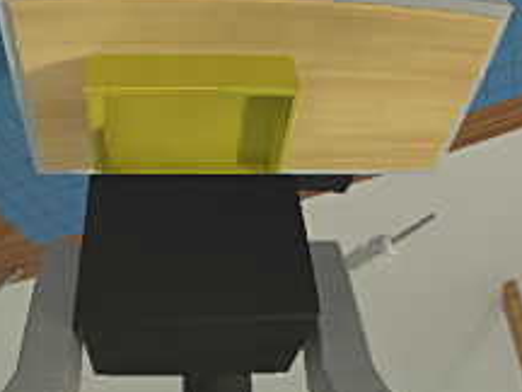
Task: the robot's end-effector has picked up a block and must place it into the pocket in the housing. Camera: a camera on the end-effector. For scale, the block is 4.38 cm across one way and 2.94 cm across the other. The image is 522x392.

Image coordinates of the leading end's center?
x=190, y=213
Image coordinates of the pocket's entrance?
x=191, y=144
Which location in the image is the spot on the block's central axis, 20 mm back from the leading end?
x=193, y=288
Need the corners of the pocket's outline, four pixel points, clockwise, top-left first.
x=99, y=100, x=285, y=101, x=267, y=182, x=109, y=182
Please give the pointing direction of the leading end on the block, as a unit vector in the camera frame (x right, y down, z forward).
[0.00, -0.76, 0.65]
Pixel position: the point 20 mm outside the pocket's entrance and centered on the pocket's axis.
x=193, y=205
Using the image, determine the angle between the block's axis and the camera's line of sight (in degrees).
53°
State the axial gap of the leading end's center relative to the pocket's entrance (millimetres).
23.4 mm
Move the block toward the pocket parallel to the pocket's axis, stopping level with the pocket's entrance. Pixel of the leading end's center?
x=187, y=141
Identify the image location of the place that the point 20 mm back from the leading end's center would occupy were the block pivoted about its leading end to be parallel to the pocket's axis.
x=193, y=288
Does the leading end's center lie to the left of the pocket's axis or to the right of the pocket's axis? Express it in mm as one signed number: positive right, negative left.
-0.8
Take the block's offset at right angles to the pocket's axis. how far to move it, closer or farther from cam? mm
farther, 1.4 mm
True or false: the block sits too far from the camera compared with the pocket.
False
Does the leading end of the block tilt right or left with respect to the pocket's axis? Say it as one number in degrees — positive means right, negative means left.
0
